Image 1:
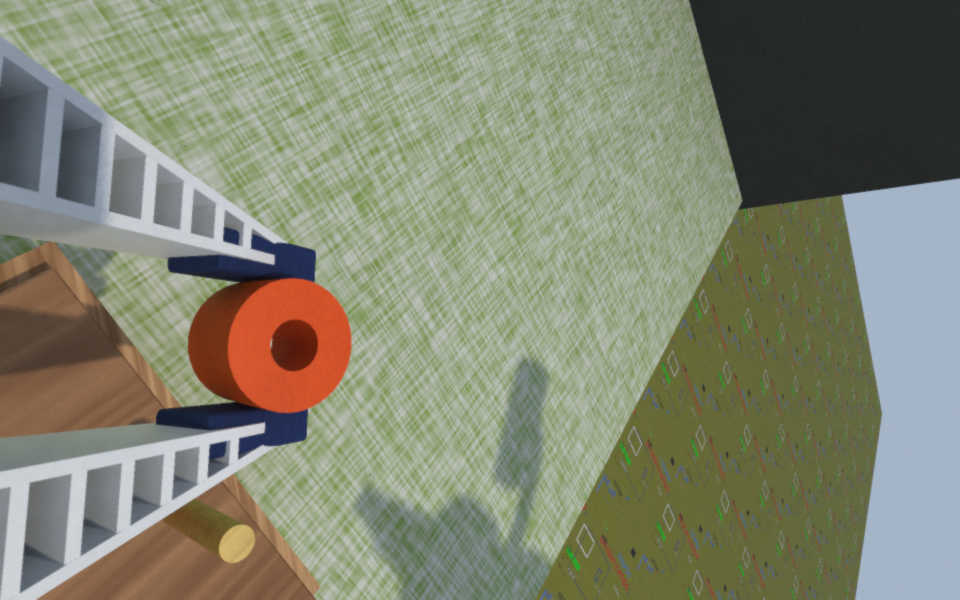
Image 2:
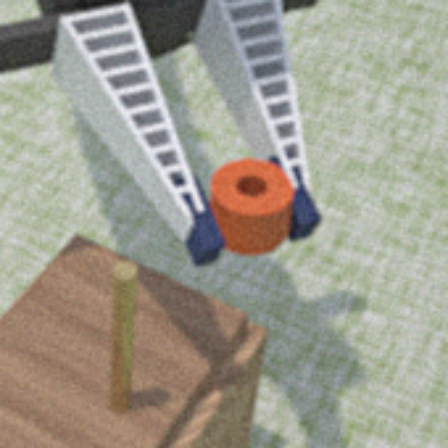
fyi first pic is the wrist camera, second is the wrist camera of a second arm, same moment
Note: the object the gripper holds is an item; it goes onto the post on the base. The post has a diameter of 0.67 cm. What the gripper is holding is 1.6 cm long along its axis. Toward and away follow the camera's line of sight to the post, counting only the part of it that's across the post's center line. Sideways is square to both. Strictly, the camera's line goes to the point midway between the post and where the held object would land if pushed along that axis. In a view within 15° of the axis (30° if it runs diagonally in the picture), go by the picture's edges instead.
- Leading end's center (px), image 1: [250, 341]
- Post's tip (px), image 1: [237, 543]
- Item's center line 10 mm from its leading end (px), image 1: [276, 343]
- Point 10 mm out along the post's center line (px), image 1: [263, 558]
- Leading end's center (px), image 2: [247, 227]
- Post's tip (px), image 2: [125, 269]
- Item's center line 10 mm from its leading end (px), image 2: [250, 202]
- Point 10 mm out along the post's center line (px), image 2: [126, 244]
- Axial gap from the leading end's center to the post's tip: 2.8 mm
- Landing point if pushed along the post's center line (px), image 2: [246, 234]
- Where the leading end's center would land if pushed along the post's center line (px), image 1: [243, 341]

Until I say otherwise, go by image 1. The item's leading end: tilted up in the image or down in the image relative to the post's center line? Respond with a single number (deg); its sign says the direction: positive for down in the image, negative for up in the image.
-1
